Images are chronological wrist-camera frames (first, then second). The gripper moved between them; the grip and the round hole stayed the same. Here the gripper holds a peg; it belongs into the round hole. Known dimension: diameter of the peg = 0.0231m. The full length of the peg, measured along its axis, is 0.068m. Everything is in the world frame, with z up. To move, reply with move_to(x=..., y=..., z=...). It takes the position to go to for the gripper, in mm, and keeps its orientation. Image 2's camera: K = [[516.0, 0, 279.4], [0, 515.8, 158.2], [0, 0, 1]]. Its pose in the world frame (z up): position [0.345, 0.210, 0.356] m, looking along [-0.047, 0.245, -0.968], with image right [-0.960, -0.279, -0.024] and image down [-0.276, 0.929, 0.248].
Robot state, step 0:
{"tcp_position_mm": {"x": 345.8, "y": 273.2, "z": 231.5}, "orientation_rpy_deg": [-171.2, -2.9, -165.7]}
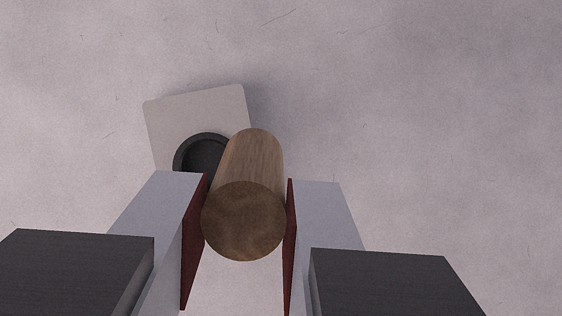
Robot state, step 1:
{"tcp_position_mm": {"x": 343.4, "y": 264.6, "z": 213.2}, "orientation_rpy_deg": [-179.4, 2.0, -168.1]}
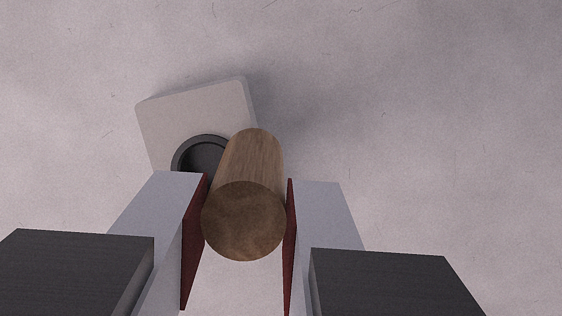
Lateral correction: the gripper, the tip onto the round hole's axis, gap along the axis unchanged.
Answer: move_to(x=359.8, y=278.1, z=213.2)
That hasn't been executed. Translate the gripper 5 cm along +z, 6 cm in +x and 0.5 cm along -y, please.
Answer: move_to(x=403.4, y=259.6, z=263.2)
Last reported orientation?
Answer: [-179.4, 2.0, -168.1]
